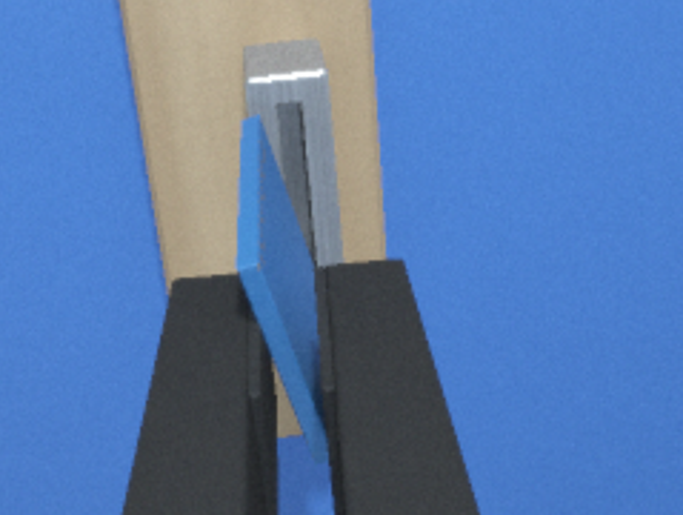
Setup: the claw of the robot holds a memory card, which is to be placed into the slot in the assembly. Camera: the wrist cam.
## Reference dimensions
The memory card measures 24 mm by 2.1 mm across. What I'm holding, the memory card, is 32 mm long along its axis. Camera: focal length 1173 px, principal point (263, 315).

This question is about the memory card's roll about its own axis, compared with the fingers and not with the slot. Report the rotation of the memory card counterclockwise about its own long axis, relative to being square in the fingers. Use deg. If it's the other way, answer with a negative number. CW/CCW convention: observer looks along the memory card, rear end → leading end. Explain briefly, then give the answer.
Across its leading end, its midline runs from (274, 210) to (292, 204)
Square in the fingers, that would run from (274, 208) to (292, 206)
So it's rolled about 12° counterclockwise
Final answer: 12

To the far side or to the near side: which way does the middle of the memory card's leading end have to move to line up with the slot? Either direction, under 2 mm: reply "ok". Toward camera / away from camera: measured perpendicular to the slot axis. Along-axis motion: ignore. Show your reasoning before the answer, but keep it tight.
Leading end at (283, 207), slot at (299, 204)
Gap along the axis ≈ 2.4 mm
Pushed straight in, it lands at (282, 199)
Its miss has a component of 7.1 px to the near side
Scale that way ≈ 7.81 px/mm
Offset = 7.1 / 7.81 = 0.9 mm
Final answer: ok

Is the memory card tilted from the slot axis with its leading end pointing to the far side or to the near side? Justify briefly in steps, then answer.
Leading end at (283, 207)
30 mm back along its center line: (288, 358)
If it were straight, that would be at (299, 334)
The difference has a component of 22.5 px to the far side
At about 9.15 px/mm, that's 22.5 / 9.15 = 2.5 mm
Its rear end leans asin(2.5 / 30) = 5° that way, so its leading end points to the near side
Final answer: near side

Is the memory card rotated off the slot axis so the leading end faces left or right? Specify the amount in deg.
right, 3°

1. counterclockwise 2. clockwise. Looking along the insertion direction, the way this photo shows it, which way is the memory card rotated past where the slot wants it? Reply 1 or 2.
1

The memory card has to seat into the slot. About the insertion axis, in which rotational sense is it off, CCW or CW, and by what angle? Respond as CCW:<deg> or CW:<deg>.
CCW:12

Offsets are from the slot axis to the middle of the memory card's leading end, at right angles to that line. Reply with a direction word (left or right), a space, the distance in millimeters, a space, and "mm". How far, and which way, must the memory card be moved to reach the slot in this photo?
right 1.9 mm

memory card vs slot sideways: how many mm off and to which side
1.9 mm, left
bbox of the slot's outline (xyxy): [276, 102, 319, 297]
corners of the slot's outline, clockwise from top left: (276, 105), (301, 102), (319, 294), (296, 297)
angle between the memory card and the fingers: 0°
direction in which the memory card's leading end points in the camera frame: [0.00, -0.55, 0.83]
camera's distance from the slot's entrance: 14.0 cm
